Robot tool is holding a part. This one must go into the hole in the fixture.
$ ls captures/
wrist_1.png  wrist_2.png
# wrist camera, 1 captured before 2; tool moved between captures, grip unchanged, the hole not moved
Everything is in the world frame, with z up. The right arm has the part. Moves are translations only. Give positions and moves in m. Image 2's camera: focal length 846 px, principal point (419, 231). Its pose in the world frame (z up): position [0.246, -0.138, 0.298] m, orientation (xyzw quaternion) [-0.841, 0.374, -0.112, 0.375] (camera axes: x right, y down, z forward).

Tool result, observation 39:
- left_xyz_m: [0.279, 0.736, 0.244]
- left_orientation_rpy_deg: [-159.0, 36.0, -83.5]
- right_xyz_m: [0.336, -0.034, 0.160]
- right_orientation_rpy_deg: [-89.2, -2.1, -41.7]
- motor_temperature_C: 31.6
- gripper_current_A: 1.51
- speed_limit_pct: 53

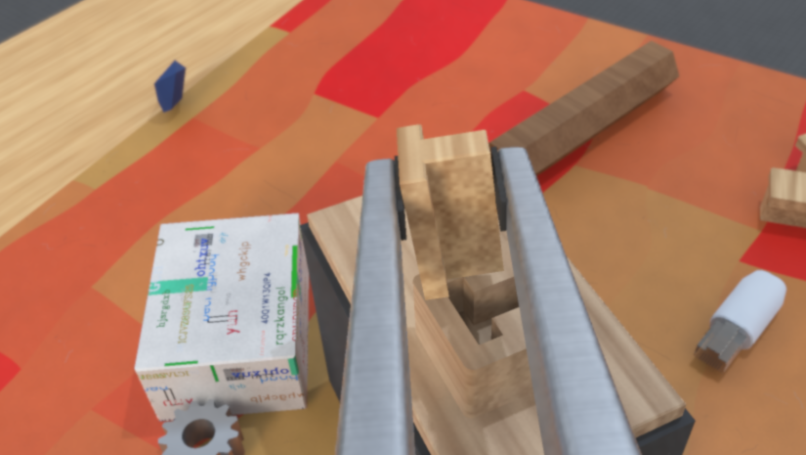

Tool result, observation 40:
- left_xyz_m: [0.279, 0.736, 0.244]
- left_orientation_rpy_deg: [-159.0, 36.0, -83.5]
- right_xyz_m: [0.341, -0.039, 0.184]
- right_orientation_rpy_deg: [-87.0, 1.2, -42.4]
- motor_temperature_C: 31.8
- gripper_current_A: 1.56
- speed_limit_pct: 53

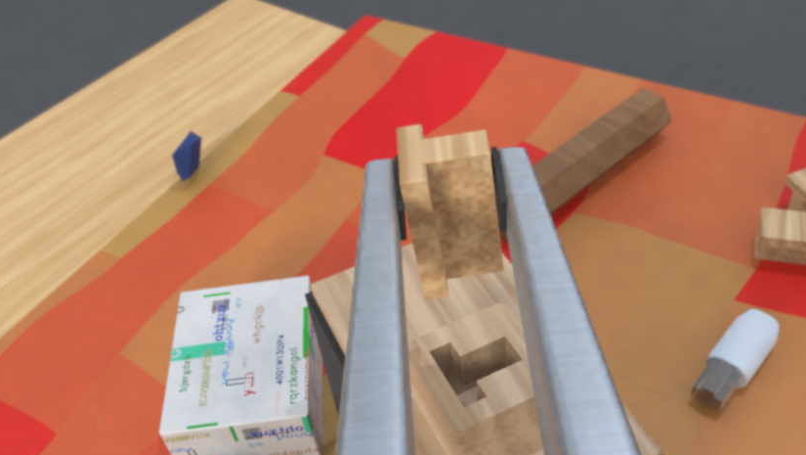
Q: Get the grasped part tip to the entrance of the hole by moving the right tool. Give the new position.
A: [0.339, -0.044, 0.154]
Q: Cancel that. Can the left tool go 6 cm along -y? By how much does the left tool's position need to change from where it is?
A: [0.000, -0.060, 0.000]
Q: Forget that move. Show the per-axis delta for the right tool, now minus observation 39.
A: [0.005, -0.005, 0.024]
